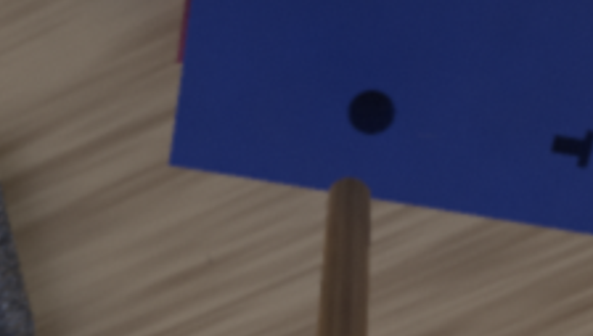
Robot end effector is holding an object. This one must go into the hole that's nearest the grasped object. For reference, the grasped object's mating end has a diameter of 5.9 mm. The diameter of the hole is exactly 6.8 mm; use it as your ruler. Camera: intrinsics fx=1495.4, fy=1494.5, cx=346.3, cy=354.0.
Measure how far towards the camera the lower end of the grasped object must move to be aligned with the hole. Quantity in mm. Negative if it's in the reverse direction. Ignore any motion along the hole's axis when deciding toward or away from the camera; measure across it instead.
+6
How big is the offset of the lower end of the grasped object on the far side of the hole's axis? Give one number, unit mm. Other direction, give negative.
+6
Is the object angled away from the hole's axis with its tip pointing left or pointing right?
Right
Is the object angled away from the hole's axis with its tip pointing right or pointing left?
Right
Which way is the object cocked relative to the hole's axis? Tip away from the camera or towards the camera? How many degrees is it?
0°
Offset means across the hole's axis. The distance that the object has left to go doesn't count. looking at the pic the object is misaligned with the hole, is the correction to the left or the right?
to the right
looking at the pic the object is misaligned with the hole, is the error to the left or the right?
to the left
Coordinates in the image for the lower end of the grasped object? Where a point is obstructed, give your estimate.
(349, 195)
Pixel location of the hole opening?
(371, 112)
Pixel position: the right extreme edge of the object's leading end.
(366, 194)
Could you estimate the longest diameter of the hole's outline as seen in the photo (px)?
48
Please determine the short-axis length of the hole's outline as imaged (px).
44
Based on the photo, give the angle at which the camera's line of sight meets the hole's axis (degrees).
23
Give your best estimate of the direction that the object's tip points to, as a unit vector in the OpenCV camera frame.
[0.02, -0.53, 0.85]
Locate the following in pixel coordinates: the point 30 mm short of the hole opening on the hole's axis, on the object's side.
(379, 205)
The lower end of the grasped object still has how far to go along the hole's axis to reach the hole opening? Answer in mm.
14 mm
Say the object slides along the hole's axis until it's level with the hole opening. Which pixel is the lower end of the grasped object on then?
(347, 152)
